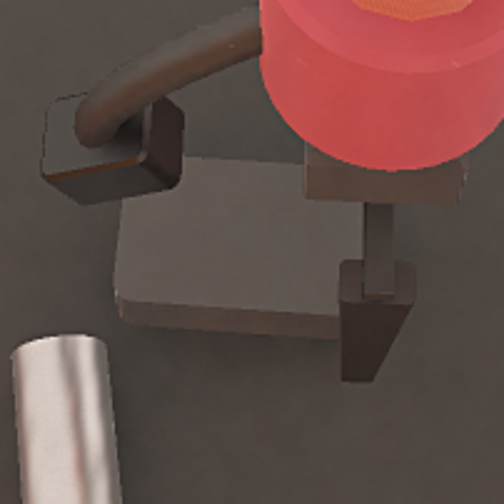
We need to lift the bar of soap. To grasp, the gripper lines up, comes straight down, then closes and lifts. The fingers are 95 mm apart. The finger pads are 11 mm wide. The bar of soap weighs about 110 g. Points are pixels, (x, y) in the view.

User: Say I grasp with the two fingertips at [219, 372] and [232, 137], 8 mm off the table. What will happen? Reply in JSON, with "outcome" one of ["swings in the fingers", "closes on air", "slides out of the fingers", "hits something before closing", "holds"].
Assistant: {"outcome": "holds"}
